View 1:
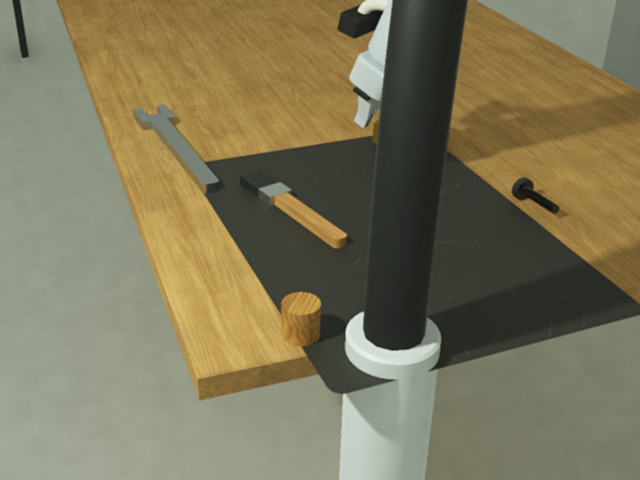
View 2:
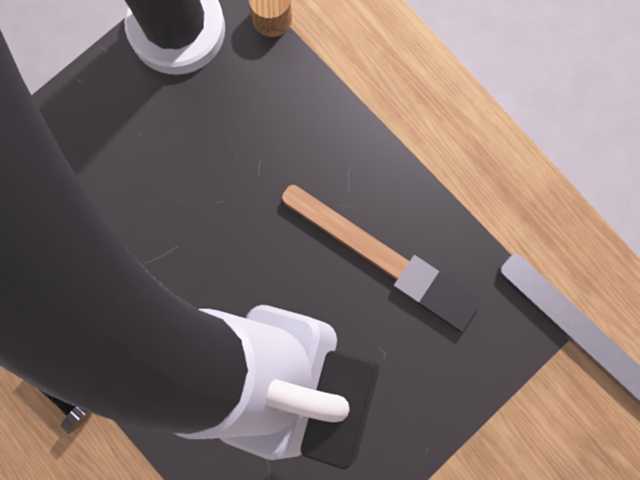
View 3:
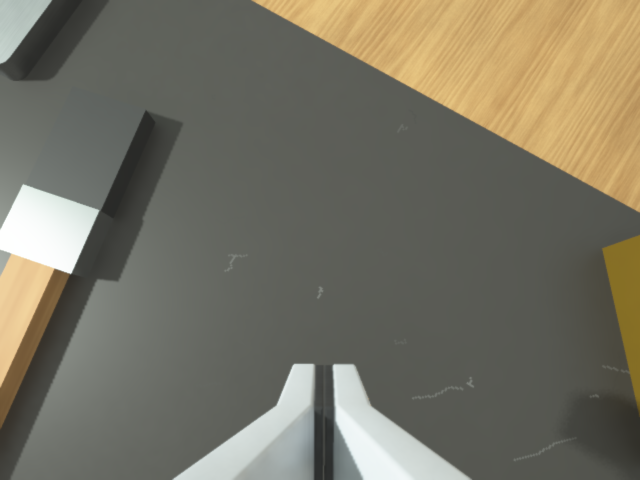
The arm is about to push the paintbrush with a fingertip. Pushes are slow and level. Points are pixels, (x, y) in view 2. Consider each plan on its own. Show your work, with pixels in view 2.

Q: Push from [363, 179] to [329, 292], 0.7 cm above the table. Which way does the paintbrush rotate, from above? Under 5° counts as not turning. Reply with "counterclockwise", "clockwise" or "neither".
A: Center of mass: [390, 262]
Looking along the push, its line passes 4.4 cm right of the center of mass.
Pushing on the right turns it counterclockwise.
Answer: counterclockwise

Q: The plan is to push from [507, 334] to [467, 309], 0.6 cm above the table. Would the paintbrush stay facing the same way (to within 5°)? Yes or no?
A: Center of mass: [390, 262]
The line of the push goes through the center of mass.
That leaves almost no lever to turn it.
Answer: Yes

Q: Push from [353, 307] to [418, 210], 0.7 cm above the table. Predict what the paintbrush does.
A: Center of mass: [390, 262]
Looking along the push, its line passes 0.5 cm left of the center of mass.
Pushing on the left turns it clockwise.
Answer: It slides, and turns clockwise by about 25° (seen from above).

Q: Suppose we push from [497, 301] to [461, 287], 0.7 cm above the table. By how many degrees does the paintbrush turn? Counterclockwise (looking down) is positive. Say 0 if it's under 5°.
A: Center of mass: [390, 262]
Looking along the push, its line passes 0.1 cm right of the center of mass.
That leaves almost no lever to turn it.
Answer: 0
